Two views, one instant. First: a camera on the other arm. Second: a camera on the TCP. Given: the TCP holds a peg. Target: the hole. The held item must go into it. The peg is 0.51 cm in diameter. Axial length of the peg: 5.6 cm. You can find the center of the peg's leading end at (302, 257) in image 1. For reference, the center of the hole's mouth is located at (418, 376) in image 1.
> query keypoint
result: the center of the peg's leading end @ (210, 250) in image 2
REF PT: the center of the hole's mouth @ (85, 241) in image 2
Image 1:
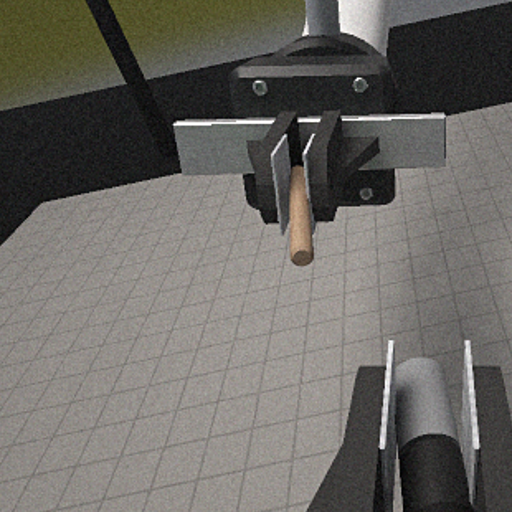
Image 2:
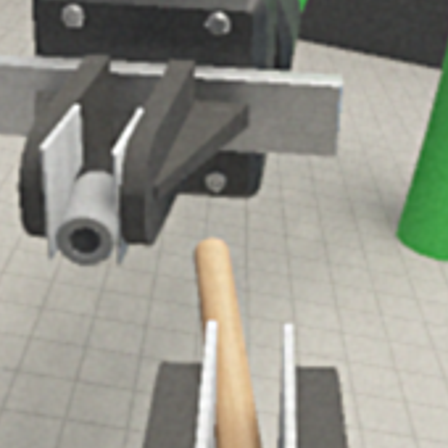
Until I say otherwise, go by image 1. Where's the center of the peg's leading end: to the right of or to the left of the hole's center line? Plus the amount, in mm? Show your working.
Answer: Leading end at (302, 257), hole at (418, 376)
Gap along the axis ≈ 24.8 mm
Pushed straight in, it lands at (292, 335)
Its miss has a component of 124.6 px to the left
Scale that way ≈ 5.46 px/mm
Offset = 124.6 / 5.46 = 22.8 mm
Answer: Left, 22.8 mm

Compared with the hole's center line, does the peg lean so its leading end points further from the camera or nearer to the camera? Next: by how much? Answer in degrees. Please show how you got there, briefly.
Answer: Leading end at (302, 257)
50 mm back along its center line: (298, 179)
If it were straight, that would be at (314, 163)
The difference has a component of 14.9 px further from the camera
At about 3.09 px/mm, that's 14.9 / 3.09 = 4.8 mm
Its back end leans asin(4.8 / 50) = 6° that way, so its leading end points nearer to the camera
Answer: Nearer, 6°

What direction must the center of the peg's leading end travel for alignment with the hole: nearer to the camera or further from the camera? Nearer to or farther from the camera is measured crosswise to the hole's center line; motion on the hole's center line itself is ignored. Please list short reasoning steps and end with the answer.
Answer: Image 1: leading end at (302, 257), hole at (418, 376)
Image 2: leading end at (210, 250), hole at (85, 241)
Let g be the gap along the axis, d the offset away from image 1's camera, and s the offset to the right in image 1
s ≈ -22.8 mm
In image 1 it looks 28.3 mm out along the axis: 0.72 g - 0.69 d - 0.1 s = 28.3
In image 2 it looks -3.4 mm out along the axis: 0.51 g + 0.81 d + 0.28 s = -3.4
Solving: g = 24.7 mm, d = -11.9 mm
Answer: Further

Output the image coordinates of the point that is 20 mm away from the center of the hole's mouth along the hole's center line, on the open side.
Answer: (408, 310)

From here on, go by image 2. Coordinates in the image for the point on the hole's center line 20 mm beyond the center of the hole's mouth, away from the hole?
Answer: (66, 306)

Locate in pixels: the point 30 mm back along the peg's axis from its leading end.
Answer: (232, 402)

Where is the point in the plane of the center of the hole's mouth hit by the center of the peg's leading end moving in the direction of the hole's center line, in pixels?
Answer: (212, 176)

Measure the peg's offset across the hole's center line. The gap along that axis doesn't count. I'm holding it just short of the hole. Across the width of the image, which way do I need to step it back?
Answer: To the left.

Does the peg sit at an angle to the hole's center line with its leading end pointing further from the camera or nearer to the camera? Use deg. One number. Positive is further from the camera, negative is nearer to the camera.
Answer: -4
